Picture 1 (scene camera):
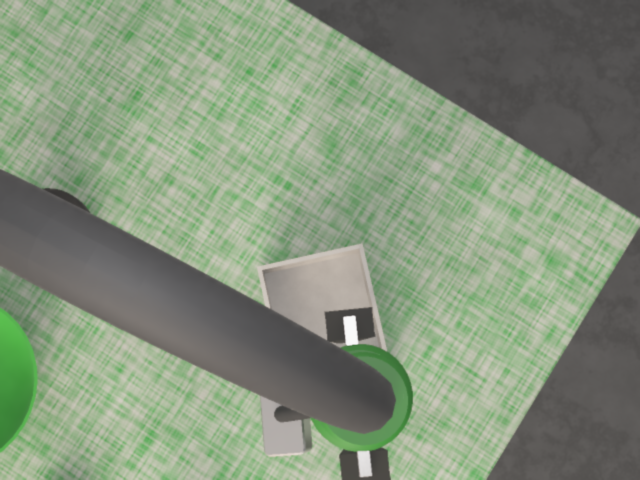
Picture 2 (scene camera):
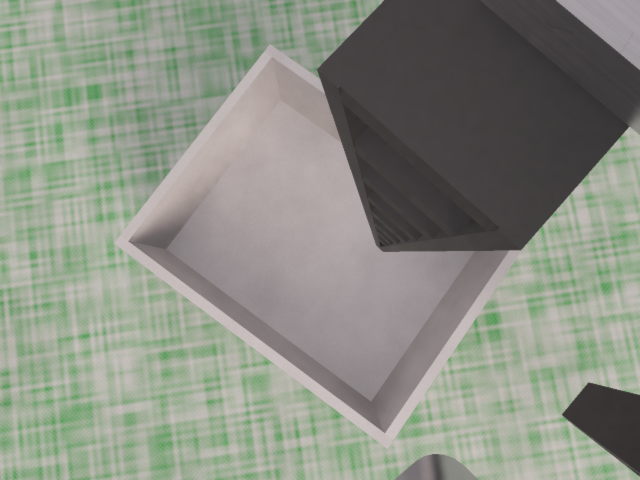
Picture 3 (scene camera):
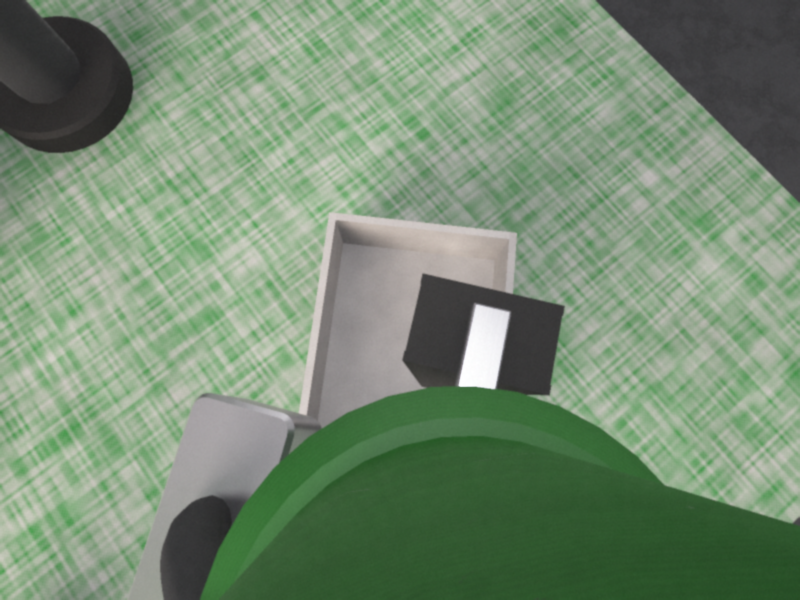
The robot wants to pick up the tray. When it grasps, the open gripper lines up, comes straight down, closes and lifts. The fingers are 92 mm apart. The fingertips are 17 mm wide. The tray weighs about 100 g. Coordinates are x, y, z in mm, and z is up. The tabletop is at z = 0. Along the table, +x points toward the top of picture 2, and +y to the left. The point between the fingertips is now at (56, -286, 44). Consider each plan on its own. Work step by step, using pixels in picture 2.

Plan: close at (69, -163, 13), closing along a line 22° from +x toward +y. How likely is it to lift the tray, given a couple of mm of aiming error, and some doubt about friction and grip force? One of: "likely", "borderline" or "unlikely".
Open fingertips: (161, 193) and (229, 376)
Their height above the table: 13 mm
Way in: clear.
The fingers overlap it by 30 mm from their tips.
They meet a corner or a slope.
That's too steep for friction to hold.
Answer: unlikely

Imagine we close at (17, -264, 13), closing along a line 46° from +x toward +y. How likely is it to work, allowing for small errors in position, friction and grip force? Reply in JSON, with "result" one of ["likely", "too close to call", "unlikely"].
Open fingertips: (338, 326) and (487, 469)
Their height above the table: 13 mm
Way in: clear.
The fingers overlap it by 30 mm from their tips.
Width at the pads: 6 mm
Once gripped, the pads press on it head-on.
Weight: about 100 g
Center of mass: (324, 243), 72 mm horizontally from the middle of where it's gripped
The pads can hold that.
Answer: {"result": "likely"}

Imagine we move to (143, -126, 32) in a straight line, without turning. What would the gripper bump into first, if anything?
Path of the gripper's tip: (484, 316) to (103, 114)
Height above the table: 44 mm to 32 mm
After 48 mm, a finger hits the tray at (450, 354).
Answer: The tray
